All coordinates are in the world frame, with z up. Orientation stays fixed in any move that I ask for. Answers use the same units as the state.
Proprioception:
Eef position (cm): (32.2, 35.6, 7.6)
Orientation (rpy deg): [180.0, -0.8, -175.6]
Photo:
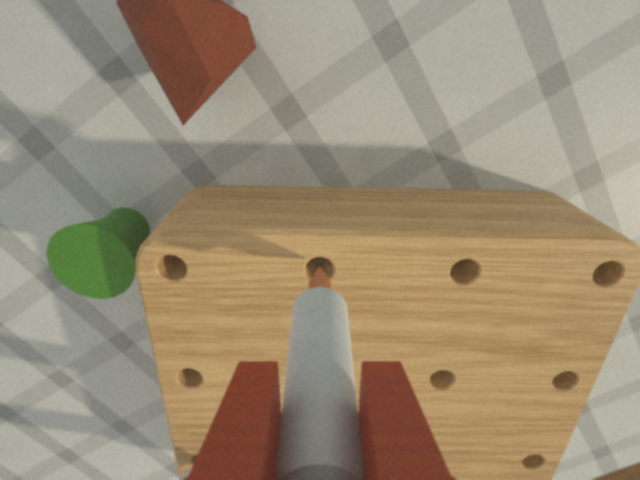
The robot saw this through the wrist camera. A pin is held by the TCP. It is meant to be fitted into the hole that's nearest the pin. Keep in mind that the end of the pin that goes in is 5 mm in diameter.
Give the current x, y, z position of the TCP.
(32.2, 35.6, 7.6)
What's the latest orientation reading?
[180.0, -0.8, -175.6]
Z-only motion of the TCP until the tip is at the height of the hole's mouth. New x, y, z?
(32.2, 35.6, 7.3)
